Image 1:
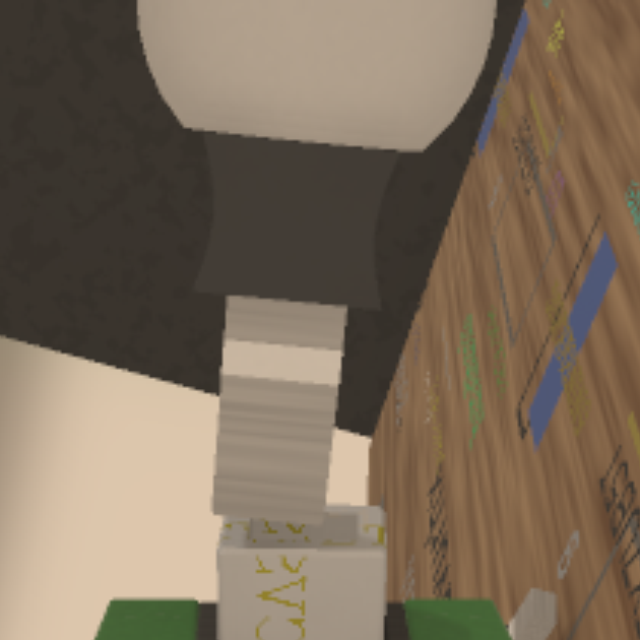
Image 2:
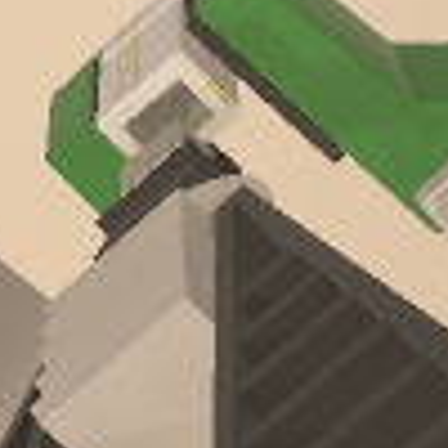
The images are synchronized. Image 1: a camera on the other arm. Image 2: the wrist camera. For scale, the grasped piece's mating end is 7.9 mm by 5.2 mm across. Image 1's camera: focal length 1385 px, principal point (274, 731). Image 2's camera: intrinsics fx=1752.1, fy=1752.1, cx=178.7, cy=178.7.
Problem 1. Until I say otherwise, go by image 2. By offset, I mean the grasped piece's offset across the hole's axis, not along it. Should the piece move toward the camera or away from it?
toward
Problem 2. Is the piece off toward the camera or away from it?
away
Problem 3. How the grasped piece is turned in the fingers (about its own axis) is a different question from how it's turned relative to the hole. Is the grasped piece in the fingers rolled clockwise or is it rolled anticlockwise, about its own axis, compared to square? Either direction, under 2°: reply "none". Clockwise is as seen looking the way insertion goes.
none
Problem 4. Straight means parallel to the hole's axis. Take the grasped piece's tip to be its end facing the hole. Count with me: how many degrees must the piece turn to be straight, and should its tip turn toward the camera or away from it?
7 degrees, toward the camera.
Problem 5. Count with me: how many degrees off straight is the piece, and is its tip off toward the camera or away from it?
7 degrees, away from the camera.
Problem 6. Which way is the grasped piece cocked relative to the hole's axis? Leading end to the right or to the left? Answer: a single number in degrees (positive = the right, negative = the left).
0
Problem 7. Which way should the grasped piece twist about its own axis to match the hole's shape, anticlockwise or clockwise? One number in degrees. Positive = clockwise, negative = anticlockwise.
0
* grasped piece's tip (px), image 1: (268, 510)
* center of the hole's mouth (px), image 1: (303, 525)
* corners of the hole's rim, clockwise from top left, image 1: (250, 511), (358, 513), (358, 541), (246, 538)
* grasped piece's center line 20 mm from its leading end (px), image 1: (295, 217)
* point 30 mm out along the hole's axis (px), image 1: (308, 81)
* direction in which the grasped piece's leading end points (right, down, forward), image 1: [-0.09, 0.90, 0.43]
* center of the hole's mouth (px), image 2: (168, 119)
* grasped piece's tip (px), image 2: (166, 158)
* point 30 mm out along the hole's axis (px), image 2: (172, 256)
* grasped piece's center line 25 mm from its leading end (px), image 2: (170, 243)
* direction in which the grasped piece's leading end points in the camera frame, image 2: [-0.02, -0.32, 0.95]
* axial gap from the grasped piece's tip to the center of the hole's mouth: 2.1 mm
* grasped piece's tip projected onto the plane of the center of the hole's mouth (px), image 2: (166, 149)
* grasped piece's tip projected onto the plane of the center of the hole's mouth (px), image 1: (268, 537)
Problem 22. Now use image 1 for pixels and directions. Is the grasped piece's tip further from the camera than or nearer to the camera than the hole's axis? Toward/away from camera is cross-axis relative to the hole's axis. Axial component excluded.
nearer
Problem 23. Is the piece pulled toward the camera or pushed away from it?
pulled
